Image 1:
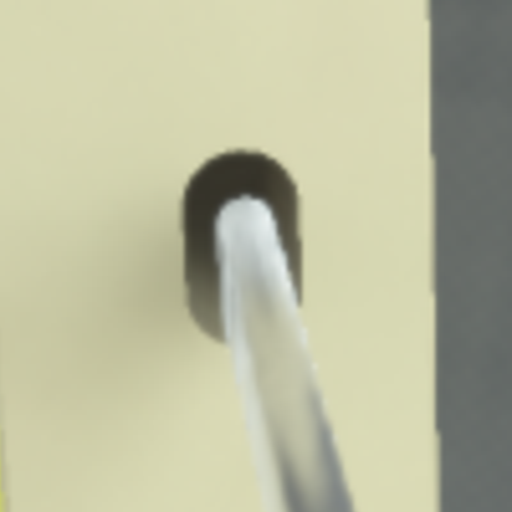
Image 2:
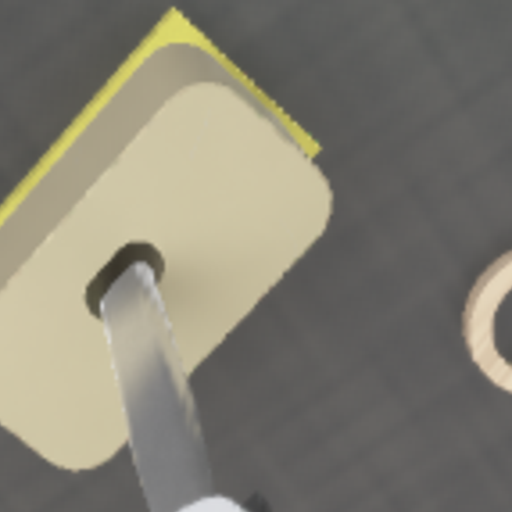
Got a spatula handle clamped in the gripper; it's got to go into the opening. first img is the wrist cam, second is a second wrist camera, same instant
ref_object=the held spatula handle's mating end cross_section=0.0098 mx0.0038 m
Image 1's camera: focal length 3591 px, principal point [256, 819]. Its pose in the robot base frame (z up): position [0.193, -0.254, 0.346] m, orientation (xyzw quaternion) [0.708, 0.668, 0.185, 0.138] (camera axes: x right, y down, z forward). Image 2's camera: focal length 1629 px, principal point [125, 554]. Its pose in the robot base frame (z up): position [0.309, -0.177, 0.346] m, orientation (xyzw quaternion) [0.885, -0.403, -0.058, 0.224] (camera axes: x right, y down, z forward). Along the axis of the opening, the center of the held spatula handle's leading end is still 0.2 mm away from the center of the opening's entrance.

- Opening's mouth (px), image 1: [242, 249]
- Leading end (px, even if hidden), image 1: [242, 250]
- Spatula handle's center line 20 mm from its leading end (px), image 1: [266, 344]
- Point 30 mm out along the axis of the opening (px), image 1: [279, 396]
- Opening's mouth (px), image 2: [124, 282]
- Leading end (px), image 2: [124, 282]
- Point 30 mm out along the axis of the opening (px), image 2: [141, 347]
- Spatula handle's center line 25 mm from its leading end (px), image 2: [138, 335]
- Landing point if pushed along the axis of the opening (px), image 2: [124, 282]
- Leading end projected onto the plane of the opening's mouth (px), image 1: [242, 249]
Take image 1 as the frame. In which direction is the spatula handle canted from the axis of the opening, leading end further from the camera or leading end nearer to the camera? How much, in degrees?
0 deg
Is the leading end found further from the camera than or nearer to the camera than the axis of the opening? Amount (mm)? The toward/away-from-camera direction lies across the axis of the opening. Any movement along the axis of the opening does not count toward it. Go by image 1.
0.0 mm
